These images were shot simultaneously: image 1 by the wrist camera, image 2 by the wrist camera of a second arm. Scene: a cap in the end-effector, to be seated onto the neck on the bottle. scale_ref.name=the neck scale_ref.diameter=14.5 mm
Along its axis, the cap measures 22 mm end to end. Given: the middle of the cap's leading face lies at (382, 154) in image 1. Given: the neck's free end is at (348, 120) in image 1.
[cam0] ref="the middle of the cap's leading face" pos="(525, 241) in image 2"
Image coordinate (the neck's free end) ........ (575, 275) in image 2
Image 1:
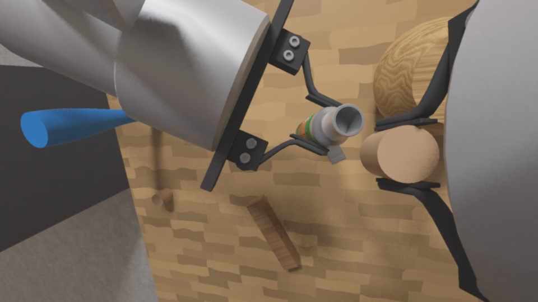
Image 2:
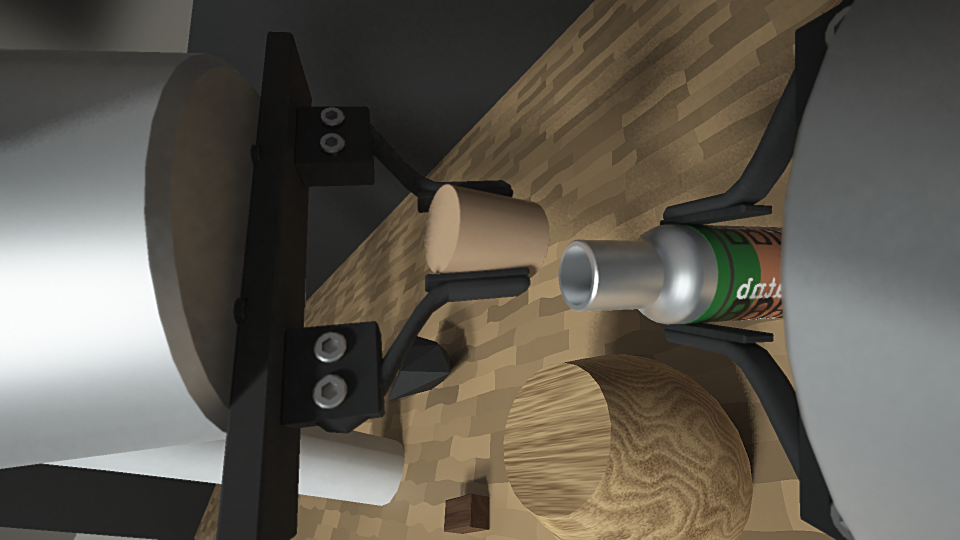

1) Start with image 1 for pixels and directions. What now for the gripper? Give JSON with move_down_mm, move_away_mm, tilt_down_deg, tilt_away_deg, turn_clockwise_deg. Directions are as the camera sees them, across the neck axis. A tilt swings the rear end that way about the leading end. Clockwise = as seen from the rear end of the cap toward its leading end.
{"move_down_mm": -17.1, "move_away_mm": -10.9, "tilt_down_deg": 1, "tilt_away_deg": 12, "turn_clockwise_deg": 0}
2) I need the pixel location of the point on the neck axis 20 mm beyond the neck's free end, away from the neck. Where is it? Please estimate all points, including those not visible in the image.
(373, 110)
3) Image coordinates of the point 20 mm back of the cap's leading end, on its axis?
(404, 154)
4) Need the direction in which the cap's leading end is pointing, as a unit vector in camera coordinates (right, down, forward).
[0.13, 0.01, 0.99]
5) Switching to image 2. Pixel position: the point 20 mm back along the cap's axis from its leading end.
(450, 230)
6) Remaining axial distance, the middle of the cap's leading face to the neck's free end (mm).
2 mm
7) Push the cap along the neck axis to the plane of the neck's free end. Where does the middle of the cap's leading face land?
(534, 241)
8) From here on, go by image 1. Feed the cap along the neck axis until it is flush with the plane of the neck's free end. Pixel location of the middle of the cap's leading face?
(379, 154)
